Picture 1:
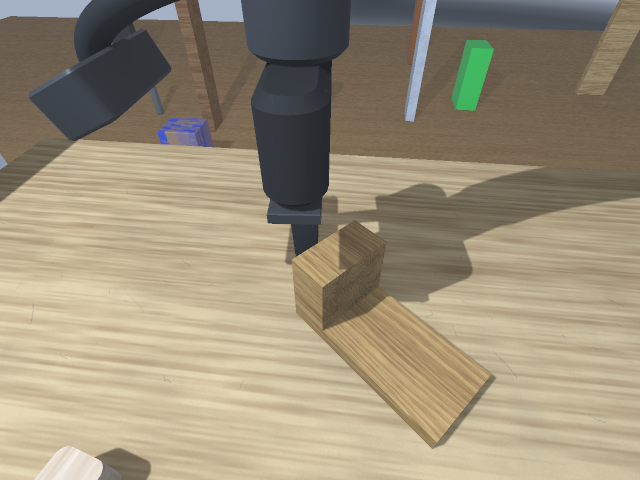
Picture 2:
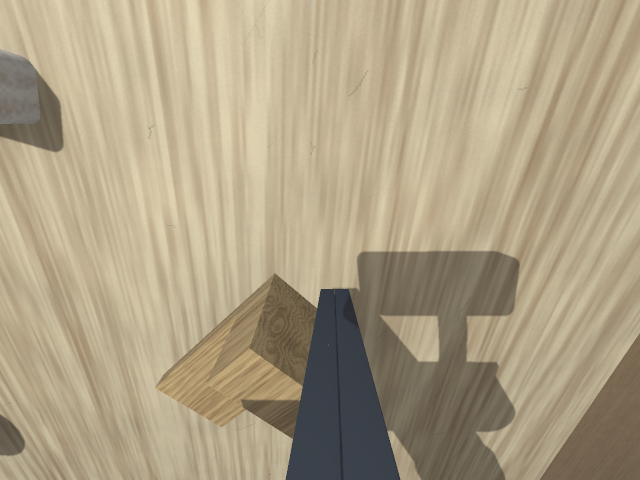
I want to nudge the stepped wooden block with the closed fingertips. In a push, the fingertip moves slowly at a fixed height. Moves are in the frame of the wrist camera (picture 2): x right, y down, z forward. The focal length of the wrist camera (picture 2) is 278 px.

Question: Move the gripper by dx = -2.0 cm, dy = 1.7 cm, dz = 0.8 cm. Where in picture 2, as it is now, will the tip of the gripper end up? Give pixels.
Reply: [297, 327]

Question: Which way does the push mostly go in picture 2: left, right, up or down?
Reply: left

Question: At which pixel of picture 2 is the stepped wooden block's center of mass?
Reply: [263, 358]

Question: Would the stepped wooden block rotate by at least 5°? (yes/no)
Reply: no

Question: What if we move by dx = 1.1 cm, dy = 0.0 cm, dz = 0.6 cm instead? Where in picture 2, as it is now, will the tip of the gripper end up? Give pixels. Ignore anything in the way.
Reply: [354, 297]
